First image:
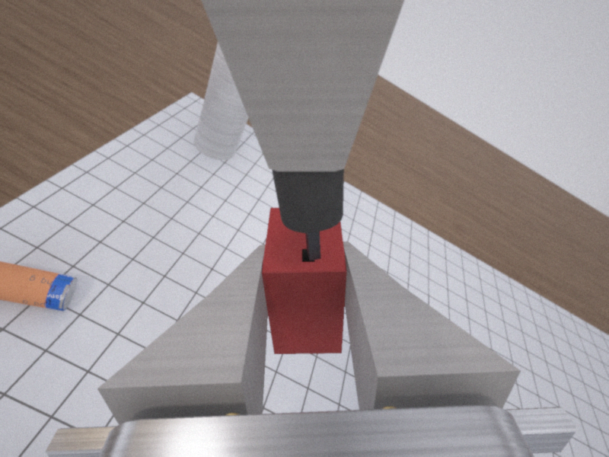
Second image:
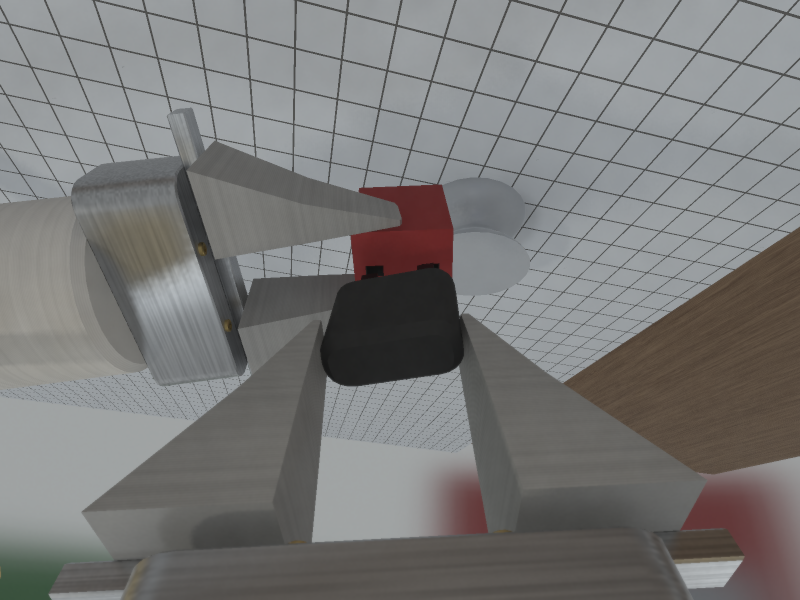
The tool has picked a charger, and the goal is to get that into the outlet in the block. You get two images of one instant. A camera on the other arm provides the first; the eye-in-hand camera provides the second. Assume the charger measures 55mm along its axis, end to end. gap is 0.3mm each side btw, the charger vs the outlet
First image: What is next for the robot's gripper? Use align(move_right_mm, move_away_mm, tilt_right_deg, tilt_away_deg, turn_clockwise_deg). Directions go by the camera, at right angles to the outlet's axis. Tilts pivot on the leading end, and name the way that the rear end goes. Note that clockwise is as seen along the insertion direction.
align(0.0, 1.7, 2, 2, 10)
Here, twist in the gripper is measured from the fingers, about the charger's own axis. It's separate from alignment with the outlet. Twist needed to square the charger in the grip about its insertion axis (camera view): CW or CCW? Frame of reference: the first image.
CW
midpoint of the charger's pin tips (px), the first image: [308, 234]
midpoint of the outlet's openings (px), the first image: [308, 235]
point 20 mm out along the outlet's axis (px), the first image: [306, 192]
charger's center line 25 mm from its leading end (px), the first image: [304, 179]
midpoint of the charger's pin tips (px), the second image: [398, 273]
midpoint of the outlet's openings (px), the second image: [402, 269]
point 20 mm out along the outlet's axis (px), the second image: [403, 296]
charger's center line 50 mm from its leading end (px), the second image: [391, 350]
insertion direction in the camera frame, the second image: [-0.01, -0.53, 0.85]
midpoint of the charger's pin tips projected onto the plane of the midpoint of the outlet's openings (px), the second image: [398, 270]
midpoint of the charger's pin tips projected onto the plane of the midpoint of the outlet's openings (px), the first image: [308, 238]
